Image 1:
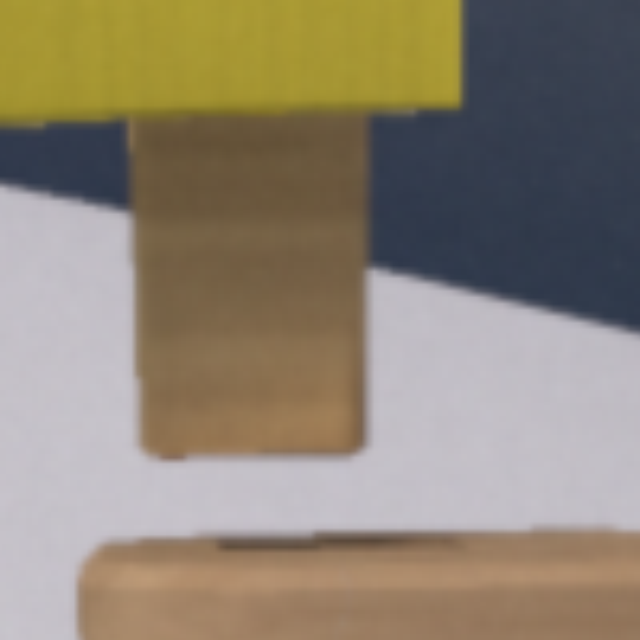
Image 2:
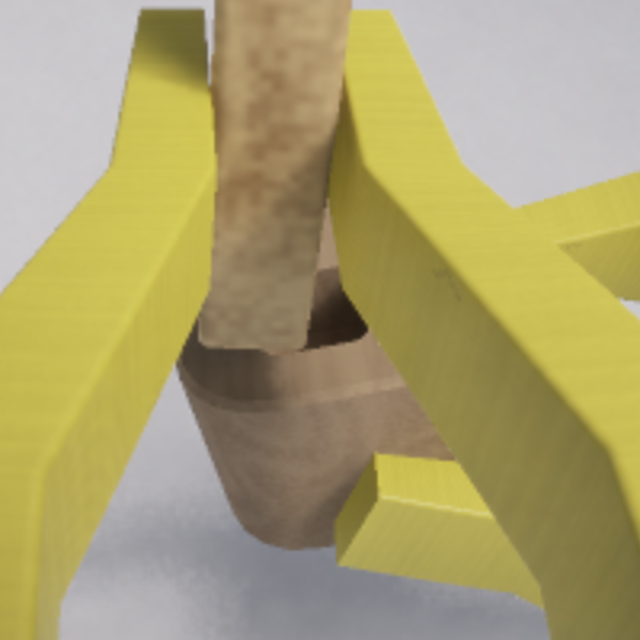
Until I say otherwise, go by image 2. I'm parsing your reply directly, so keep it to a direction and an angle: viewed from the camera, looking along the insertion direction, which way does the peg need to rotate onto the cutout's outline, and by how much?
counterclockwise 4°

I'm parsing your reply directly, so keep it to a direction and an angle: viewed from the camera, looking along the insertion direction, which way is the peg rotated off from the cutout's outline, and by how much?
clockwise 4°

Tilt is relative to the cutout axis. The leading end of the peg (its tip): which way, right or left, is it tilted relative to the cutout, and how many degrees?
Left, 15°

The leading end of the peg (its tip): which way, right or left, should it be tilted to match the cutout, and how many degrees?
Right, 15°

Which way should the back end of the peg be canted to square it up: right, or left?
It should be canted left.

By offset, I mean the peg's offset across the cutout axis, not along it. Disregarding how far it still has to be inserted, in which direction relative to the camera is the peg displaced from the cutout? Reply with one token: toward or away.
toward

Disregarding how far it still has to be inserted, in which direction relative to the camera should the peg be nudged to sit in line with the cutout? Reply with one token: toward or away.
away

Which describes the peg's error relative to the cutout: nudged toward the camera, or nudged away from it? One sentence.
It's nudged toward the camera.

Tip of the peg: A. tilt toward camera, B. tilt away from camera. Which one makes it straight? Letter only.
A

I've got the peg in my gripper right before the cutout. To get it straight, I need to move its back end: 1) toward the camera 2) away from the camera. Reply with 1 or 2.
2

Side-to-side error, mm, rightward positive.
-5 mm

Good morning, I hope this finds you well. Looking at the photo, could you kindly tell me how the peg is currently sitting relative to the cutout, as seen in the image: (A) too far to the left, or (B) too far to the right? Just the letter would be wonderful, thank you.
A

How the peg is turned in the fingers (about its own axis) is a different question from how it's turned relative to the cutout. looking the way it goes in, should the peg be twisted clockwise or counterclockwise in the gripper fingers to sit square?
counterclockwise

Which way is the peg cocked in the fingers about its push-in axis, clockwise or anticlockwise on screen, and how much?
clockwise, 4°
